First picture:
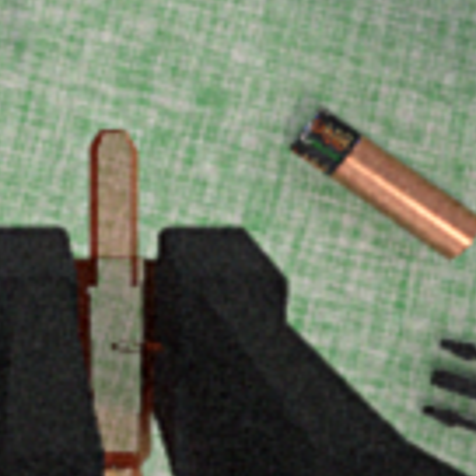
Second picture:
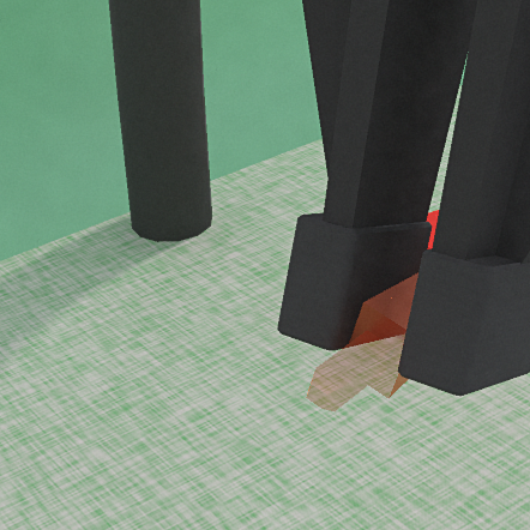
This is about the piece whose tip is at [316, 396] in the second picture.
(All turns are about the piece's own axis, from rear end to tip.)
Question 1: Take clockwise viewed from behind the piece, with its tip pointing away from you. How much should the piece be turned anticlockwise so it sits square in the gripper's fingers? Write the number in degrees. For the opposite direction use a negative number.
-17
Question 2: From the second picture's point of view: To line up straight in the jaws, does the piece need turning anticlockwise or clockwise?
anticlockwise
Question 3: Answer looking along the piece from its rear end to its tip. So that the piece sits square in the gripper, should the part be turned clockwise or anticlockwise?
clockwise
